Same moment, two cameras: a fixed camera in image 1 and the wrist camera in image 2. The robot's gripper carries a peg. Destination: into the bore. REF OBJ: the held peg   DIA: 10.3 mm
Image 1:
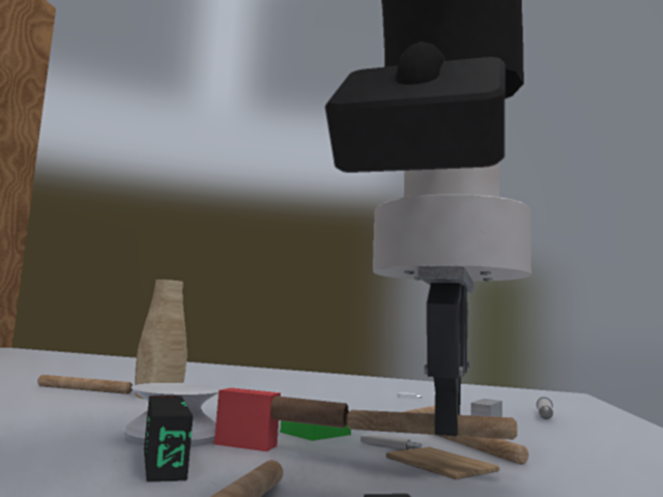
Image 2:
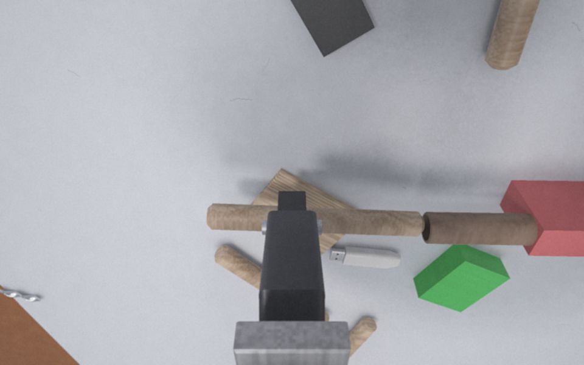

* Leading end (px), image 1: [348, 419]
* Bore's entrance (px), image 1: [345, 415]
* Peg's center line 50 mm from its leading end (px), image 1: [442, 424]
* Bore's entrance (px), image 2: [425, 227]
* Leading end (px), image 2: [420, 224]
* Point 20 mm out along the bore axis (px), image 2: [376, 226]
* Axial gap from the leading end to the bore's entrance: 1.6 mm
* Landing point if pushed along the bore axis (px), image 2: [424, 224]
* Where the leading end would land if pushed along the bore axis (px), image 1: [345, 419]

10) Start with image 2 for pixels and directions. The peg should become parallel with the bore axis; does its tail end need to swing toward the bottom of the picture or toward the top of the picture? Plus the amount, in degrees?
Down, 1.1°

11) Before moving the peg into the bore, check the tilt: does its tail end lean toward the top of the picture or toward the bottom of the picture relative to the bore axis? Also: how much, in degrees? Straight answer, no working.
Up, 1.1°

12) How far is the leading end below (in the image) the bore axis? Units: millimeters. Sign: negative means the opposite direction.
-1.4

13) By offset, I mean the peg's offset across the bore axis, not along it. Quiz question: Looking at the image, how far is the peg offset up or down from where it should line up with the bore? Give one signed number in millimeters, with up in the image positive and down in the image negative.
+1.4 mm

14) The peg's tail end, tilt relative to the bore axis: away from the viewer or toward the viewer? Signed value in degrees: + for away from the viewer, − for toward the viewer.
-6.8

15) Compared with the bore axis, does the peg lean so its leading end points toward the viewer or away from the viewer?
Away

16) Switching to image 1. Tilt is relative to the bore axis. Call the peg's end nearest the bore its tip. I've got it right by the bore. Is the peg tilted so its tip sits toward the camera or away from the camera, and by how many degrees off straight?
Tip away from the camera, 6.2°
